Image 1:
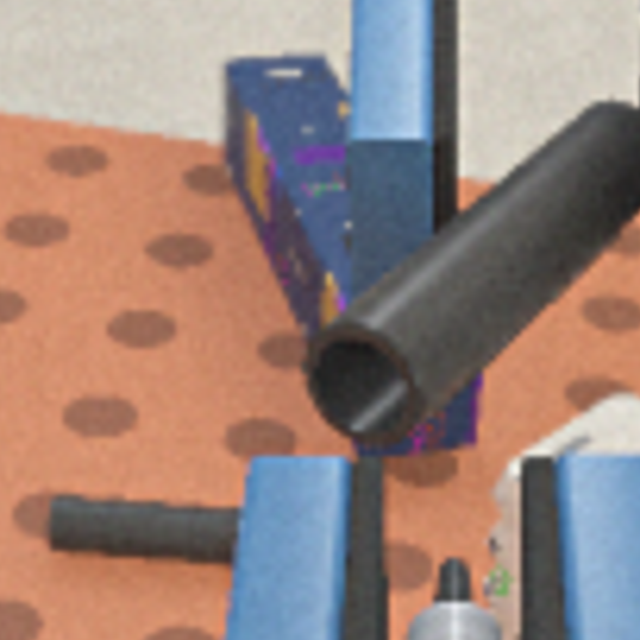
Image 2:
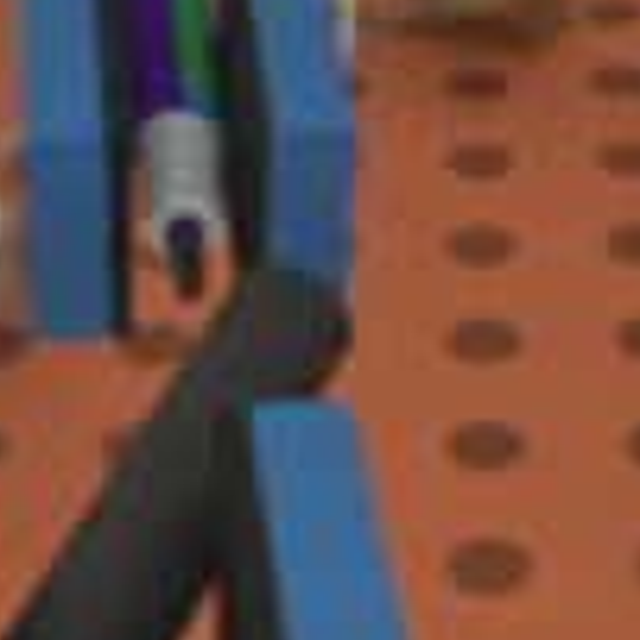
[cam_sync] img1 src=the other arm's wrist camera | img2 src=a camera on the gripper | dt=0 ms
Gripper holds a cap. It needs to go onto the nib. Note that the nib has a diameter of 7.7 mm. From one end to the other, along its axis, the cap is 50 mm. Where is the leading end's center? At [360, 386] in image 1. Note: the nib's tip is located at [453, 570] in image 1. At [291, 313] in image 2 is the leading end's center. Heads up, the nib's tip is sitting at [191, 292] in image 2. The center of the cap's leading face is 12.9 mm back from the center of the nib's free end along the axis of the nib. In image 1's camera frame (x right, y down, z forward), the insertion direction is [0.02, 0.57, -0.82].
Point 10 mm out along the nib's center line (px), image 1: [453, 496]
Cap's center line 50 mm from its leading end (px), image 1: [616, 156]
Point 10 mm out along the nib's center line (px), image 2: [198, 369]
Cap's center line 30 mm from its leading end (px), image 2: [134, 571]
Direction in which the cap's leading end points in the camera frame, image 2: [0.41, -0.65, 0.64]
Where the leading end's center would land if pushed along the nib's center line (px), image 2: [277, 214]
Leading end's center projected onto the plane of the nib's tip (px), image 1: [354, 477]
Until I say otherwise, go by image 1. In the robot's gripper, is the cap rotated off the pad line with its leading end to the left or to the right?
Left
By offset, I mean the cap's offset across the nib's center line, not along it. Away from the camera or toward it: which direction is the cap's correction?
Away from the camera.
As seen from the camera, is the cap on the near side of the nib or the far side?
near
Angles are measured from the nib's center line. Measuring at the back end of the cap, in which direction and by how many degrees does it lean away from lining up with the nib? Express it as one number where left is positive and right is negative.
-27°
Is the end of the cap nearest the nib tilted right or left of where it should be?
left
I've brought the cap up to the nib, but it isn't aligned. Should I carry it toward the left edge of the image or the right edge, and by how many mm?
The right edge, 7.4 mm
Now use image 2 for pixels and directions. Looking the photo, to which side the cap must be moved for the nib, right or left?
Left
